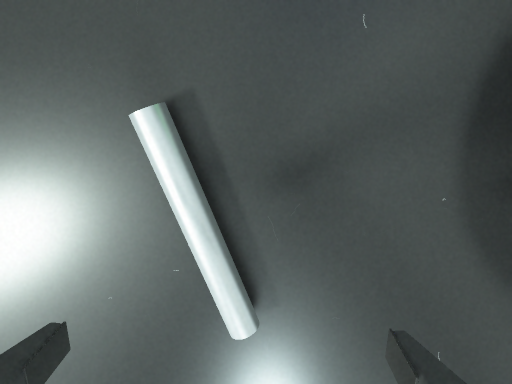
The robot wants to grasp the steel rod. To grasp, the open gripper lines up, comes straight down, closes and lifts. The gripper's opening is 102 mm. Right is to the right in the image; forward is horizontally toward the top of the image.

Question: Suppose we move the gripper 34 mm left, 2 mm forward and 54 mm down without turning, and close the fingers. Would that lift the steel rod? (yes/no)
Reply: no
